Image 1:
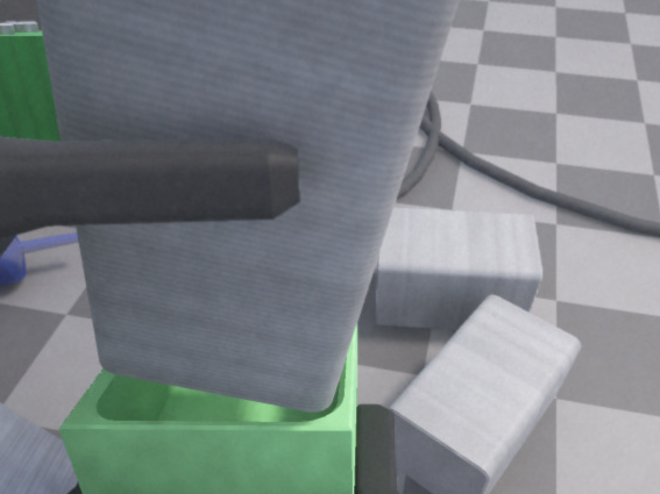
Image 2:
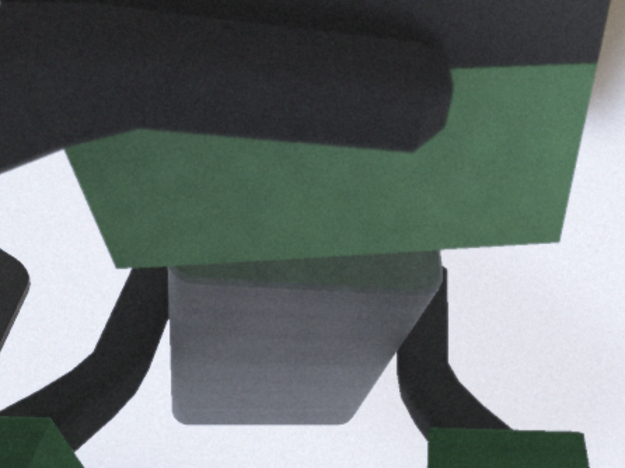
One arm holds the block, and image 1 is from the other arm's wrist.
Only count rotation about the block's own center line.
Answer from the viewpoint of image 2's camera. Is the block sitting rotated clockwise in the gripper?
no
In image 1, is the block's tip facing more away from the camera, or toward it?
away
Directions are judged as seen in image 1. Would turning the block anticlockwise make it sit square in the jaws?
yes
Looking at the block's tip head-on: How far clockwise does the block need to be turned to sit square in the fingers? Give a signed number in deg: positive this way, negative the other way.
6
